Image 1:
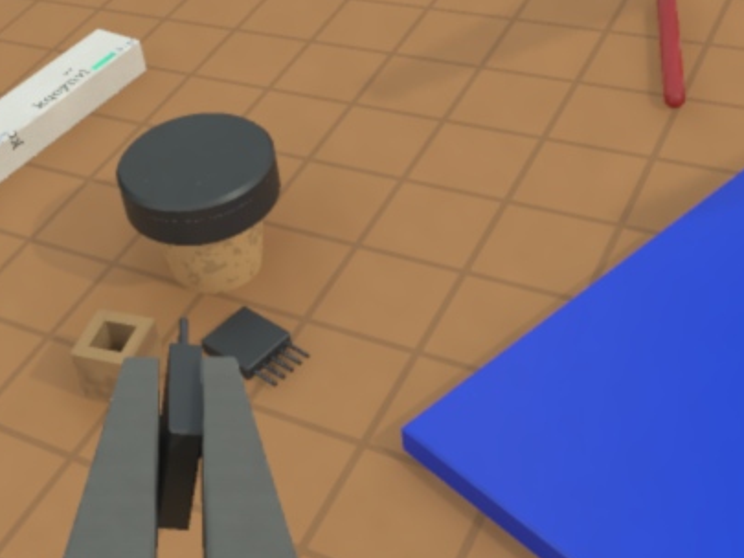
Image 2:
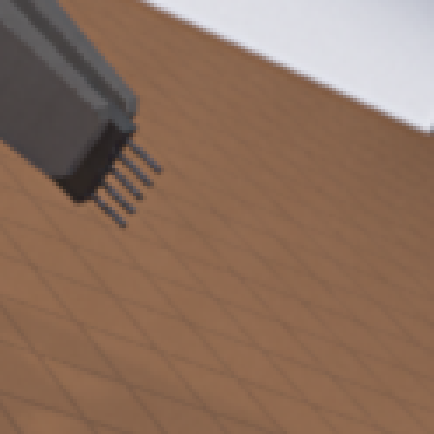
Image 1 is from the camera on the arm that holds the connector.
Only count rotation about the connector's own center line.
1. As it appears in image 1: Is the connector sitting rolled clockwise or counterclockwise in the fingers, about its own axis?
Clockwise
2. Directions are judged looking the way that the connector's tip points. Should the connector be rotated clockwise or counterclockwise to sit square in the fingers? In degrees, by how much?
Counterclockwise, 6 degrees
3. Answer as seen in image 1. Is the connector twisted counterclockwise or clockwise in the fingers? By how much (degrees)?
Clockwise, 6 degrees
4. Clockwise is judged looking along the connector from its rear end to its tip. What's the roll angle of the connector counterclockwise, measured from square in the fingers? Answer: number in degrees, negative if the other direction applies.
-6
